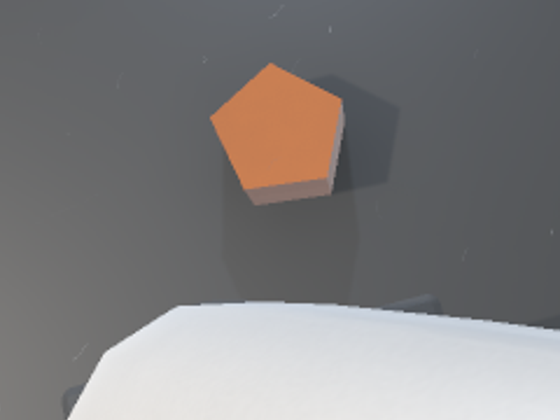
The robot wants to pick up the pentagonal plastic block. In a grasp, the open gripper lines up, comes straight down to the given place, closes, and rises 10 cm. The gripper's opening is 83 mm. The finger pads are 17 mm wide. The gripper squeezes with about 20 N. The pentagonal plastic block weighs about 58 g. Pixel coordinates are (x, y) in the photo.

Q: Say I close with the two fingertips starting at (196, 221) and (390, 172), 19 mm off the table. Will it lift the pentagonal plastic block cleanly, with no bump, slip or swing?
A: Yes
